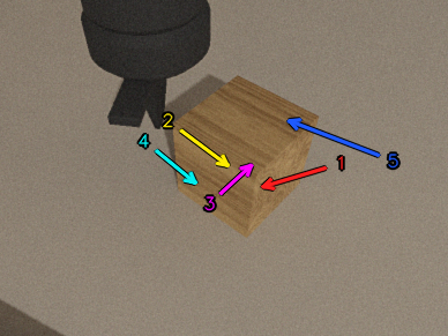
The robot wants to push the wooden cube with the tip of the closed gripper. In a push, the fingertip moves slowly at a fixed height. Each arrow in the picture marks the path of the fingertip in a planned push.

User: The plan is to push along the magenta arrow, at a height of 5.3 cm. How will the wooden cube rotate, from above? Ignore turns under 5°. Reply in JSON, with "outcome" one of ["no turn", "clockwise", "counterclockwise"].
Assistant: {"outcome": "counterclockwise"}
